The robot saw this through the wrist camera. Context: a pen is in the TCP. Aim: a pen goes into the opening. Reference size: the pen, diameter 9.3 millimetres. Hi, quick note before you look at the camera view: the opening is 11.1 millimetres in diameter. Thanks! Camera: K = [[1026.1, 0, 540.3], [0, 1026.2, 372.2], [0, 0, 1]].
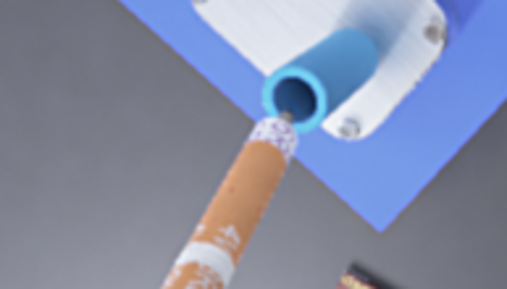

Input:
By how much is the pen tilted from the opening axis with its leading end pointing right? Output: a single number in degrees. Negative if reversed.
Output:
-2
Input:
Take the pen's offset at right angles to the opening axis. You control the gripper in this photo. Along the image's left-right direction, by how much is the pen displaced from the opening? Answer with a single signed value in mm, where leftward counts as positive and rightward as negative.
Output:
-1.8 mm
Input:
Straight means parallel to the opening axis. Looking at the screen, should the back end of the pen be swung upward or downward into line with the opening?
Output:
upward
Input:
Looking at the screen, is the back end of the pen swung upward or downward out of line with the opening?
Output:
downward
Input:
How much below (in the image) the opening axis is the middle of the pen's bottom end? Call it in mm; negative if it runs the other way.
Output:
0.4
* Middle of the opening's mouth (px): (295, 100)
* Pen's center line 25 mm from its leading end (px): (259, 168)
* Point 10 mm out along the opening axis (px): (280, 111)
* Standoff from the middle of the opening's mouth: 8.9 mm
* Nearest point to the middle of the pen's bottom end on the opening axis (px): (282, 109)
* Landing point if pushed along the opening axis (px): (302, 101)
